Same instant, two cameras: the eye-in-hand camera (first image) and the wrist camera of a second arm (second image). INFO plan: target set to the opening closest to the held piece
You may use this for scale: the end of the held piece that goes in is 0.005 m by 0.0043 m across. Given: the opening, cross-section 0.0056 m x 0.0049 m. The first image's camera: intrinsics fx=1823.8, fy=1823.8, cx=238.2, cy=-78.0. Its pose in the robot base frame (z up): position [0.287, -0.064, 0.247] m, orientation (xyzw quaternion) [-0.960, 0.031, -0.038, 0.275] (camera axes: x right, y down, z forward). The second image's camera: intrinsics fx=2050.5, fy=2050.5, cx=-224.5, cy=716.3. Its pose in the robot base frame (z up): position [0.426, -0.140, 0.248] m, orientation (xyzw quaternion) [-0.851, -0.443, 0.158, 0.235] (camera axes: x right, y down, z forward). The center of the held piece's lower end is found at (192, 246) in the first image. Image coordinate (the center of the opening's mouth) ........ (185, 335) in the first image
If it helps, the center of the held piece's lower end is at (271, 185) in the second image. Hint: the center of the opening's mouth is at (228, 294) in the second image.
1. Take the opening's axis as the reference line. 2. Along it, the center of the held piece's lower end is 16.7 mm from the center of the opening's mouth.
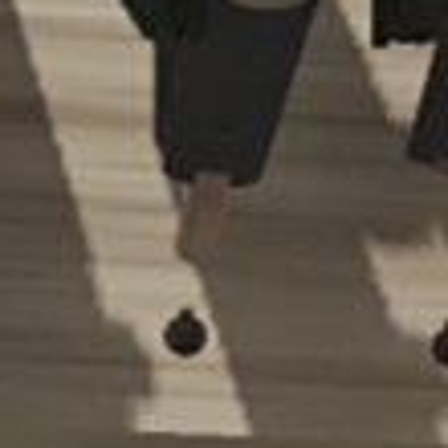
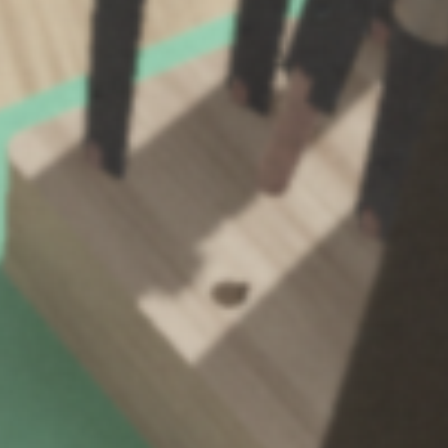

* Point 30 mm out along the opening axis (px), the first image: (195, 229)
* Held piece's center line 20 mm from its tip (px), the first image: (218, 146)
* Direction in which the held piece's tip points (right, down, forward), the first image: [-0.14, 0.61, 0.78]
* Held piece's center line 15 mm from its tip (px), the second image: (307, 88)
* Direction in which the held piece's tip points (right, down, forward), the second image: [-0.07, 0.52, 0.85]
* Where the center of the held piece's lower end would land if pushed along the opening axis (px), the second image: (252, 284)
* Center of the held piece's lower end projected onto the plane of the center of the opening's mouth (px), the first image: (187, 303)

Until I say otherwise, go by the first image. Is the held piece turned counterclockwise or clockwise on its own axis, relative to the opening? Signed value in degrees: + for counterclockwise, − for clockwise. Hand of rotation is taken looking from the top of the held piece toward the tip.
0

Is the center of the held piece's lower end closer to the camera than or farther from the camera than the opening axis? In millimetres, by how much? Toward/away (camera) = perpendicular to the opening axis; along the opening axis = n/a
3.6 mm farther

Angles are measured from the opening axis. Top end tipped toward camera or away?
away

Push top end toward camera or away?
toward

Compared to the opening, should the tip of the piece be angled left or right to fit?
Right.

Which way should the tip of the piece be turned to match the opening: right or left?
Right

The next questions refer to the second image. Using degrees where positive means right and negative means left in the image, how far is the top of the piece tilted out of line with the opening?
7°

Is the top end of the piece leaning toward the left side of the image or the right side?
Right side

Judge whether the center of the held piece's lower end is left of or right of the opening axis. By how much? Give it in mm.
2.7 mm right

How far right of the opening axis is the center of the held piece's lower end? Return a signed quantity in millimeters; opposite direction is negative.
2.7
